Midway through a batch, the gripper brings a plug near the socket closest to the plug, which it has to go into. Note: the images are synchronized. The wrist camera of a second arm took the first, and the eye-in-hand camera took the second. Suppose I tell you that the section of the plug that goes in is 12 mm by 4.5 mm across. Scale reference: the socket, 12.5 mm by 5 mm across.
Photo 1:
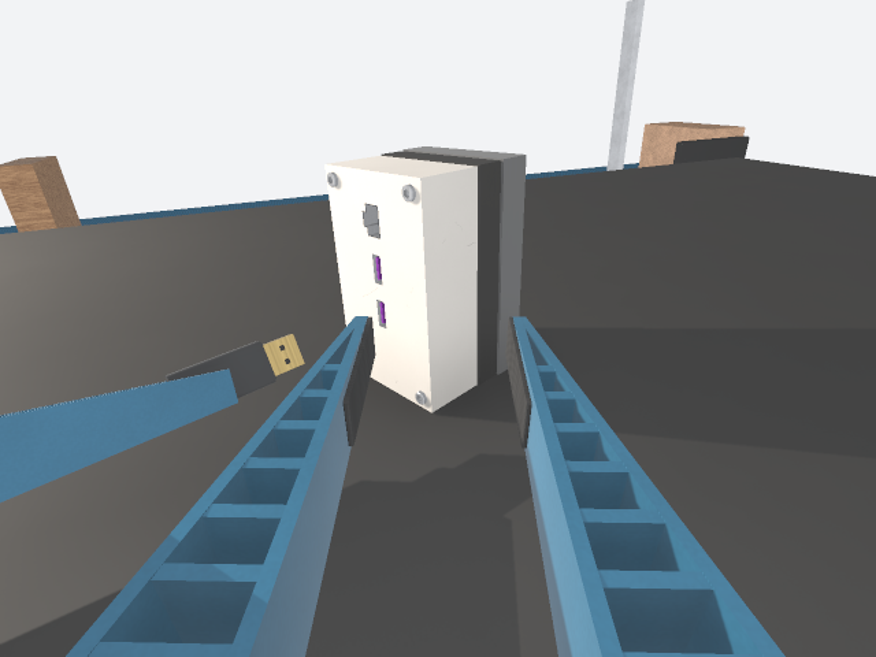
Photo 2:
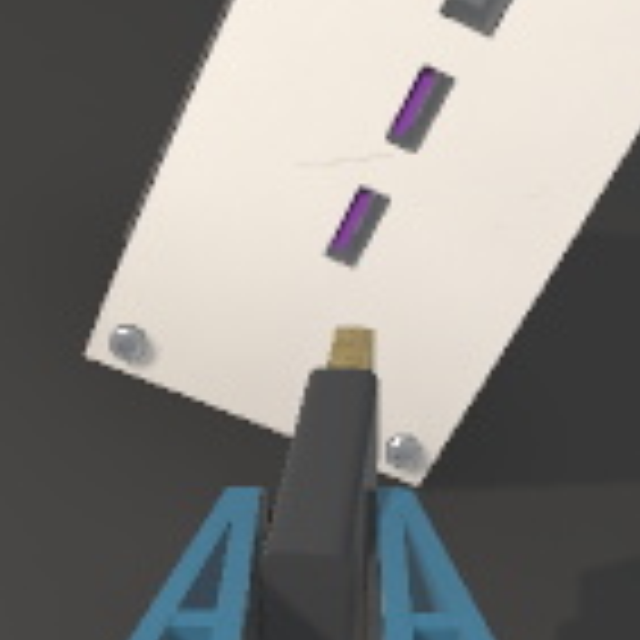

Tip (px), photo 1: (297, 348)
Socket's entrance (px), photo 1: (381, 314)
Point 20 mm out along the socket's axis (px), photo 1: (342, 330)
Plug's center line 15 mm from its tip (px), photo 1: (258, 364)
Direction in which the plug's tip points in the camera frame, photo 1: [0.76, -0.35, 0.55]
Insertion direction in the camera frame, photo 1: [0.71, -0.34, 0.62]
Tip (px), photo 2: (355, 371)
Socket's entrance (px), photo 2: (357, 227)
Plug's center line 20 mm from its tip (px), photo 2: (335, 471)
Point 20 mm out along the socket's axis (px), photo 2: (355, 290)
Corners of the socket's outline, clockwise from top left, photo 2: (360, 184), (392, 198), (354, 269), (323, 255)
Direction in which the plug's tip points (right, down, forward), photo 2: [0.13, -0.61, 0.78]
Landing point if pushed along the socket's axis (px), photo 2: (358, 227)
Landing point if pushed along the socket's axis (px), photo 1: (381, 314)
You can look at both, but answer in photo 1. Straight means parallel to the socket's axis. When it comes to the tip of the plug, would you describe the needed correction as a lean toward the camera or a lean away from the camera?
Away
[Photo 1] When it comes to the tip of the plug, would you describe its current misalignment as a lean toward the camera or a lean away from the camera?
Toward
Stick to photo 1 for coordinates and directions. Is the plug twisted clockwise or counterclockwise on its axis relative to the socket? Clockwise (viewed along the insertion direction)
Counterclockwise
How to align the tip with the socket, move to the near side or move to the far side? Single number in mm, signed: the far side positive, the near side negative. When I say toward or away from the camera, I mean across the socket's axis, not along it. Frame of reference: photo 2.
0.0
